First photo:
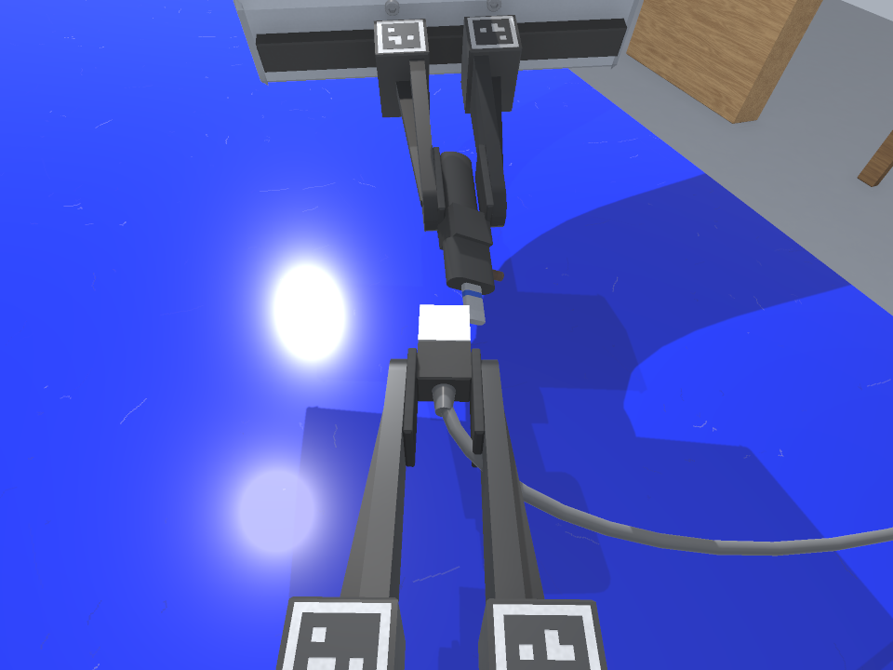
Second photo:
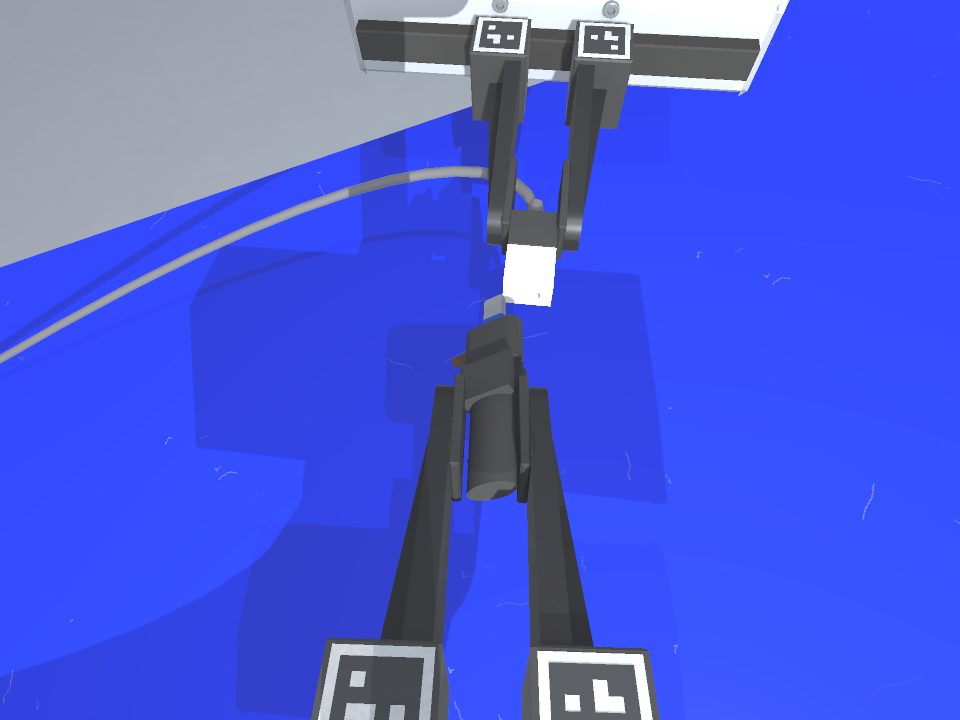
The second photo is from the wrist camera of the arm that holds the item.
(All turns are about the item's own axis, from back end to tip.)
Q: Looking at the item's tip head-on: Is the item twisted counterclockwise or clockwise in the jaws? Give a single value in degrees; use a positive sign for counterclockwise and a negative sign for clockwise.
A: -31
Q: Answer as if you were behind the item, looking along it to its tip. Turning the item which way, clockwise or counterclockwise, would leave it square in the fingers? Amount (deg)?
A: Clockwise, 31°
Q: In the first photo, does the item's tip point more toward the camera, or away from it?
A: Toward
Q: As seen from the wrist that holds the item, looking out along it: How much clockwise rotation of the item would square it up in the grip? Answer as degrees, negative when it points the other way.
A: 31
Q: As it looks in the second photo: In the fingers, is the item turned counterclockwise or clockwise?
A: Counterclockwise
